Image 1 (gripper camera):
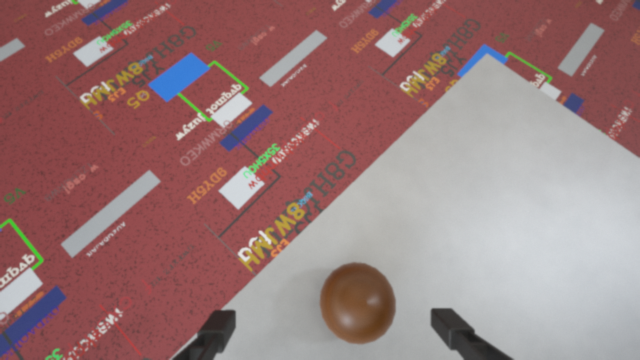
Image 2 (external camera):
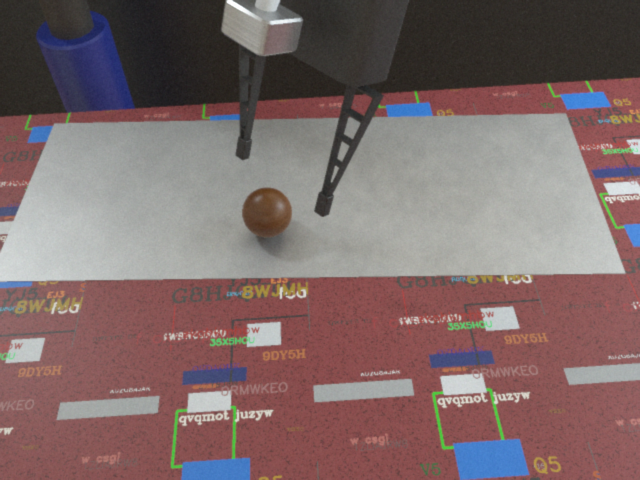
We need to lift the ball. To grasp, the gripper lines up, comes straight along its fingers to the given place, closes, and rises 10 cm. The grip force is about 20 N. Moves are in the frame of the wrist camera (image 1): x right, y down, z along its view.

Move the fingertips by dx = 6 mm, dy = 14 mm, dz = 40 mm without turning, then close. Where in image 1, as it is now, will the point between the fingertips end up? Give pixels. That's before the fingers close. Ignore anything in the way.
(340, 309)

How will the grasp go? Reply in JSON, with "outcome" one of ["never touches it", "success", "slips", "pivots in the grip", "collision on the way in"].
{"outcome": "success"}

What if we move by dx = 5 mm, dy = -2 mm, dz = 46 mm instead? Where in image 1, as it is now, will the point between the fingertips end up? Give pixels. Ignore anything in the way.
(339, 280)
